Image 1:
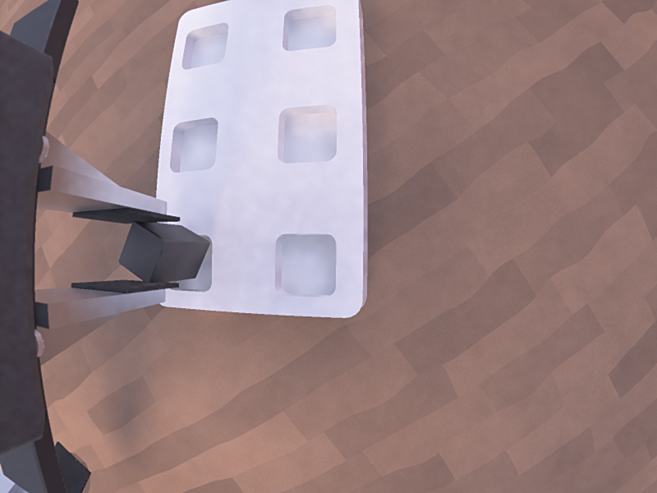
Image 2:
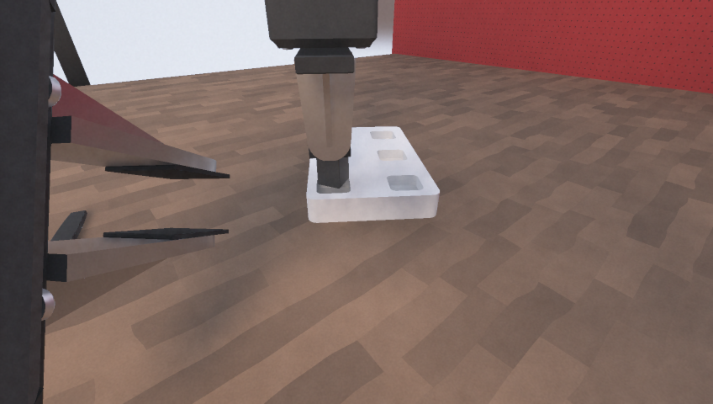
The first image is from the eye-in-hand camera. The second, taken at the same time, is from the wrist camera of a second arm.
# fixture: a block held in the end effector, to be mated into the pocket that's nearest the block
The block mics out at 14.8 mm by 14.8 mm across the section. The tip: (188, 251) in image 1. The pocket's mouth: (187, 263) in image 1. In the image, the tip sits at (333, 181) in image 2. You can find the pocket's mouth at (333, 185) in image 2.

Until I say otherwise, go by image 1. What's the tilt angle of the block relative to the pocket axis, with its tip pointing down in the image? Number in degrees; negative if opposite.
-1
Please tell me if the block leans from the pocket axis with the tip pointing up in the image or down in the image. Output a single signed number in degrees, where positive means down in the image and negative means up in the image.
-1
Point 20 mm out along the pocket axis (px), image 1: (154, 263)
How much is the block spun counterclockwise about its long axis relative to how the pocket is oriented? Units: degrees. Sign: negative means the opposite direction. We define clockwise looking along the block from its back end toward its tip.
-26
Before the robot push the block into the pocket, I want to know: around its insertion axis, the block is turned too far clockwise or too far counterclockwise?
Too far clockwise
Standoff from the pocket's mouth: 0.4 mm
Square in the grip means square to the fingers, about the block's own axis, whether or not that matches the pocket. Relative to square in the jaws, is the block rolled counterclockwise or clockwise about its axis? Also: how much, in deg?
26° clockwise
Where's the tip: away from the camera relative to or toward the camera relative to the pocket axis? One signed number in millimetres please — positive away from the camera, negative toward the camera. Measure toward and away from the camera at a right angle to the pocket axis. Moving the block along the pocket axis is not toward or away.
-0.2
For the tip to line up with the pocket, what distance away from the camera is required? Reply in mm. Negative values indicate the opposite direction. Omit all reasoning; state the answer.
0.2
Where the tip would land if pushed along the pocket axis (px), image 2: (333, 181)
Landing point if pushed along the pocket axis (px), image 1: (188, 251)
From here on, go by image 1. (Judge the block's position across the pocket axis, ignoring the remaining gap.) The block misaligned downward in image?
No
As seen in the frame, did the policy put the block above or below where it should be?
Above
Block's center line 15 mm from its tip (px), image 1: (164, 251)
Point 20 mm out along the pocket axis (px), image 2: (332, 154)
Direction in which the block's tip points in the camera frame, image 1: [0.21, 0.00, 0.98]
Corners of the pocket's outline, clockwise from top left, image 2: (317, 178), (349, 177), (351, 192), (316, 193)
